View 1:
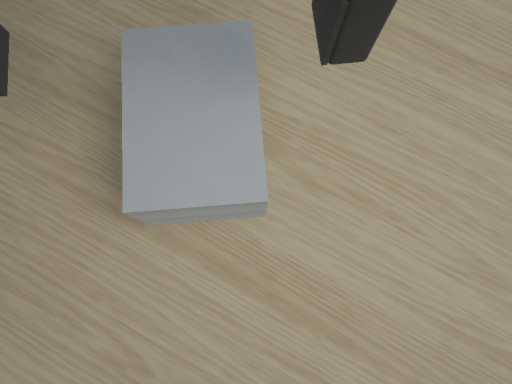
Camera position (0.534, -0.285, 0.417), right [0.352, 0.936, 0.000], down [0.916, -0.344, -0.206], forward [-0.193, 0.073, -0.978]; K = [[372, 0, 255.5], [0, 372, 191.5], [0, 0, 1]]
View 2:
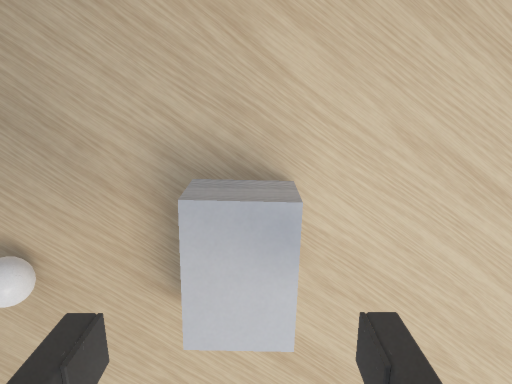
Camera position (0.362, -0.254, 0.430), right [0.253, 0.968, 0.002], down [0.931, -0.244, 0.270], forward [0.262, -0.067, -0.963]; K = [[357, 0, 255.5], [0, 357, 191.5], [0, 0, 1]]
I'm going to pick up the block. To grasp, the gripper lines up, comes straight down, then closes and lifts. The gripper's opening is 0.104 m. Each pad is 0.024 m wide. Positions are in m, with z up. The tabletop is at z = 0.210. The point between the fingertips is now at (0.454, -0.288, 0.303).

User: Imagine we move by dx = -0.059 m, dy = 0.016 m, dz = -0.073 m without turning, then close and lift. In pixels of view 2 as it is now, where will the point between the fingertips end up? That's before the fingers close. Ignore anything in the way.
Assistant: (239, 159)

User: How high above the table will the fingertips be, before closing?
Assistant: 0.020 m

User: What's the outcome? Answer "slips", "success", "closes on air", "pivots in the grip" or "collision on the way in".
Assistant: closes on air

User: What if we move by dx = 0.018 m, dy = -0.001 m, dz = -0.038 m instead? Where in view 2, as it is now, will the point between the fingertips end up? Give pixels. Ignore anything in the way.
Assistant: (242, 318)

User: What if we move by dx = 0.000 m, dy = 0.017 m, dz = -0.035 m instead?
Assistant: (269, 283)
